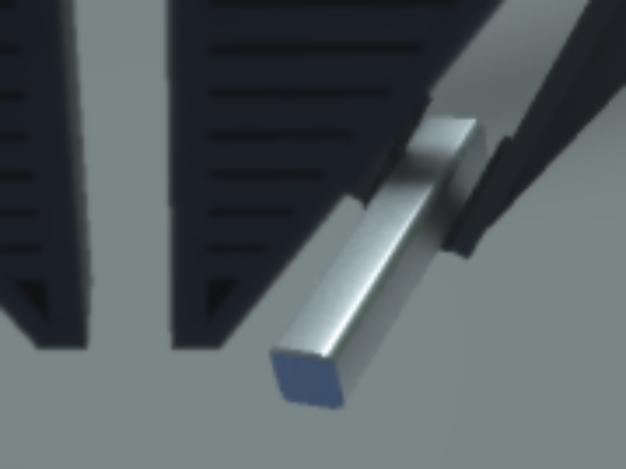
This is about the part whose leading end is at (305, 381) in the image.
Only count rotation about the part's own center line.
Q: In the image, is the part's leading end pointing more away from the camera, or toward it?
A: toward
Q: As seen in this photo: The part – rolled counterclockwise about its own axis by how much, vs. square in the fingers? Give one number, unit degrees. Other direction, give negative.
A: 30.1
